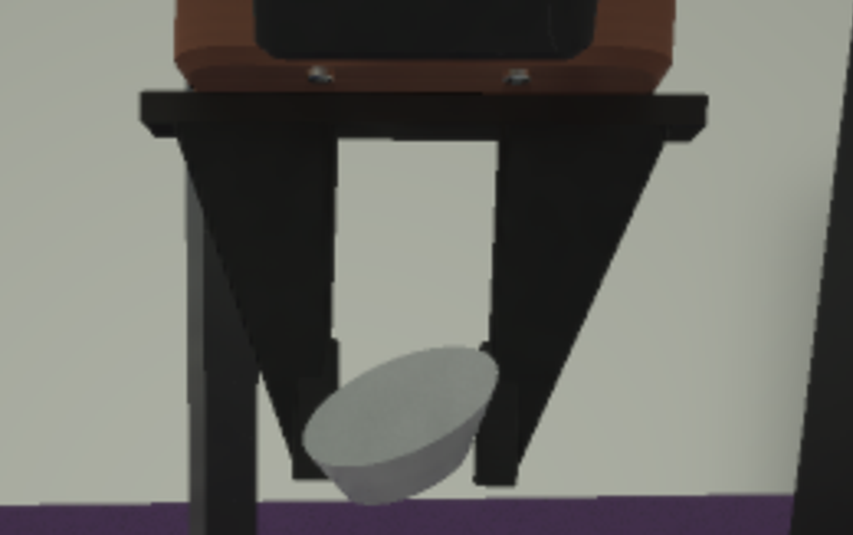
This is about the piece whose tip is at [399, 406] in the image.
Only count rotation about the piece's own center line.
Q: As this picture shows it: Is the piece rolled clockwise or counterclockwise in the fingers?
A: Counterclockwise
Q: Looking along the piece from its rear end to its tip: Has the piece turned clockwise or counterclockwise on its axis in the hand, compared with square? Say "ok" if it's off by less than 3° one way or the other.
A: Clockwise
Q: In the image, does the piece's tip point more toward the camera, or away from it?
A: Toward
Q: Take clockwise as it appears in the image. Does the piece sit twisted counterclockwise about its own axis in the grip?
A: Yes
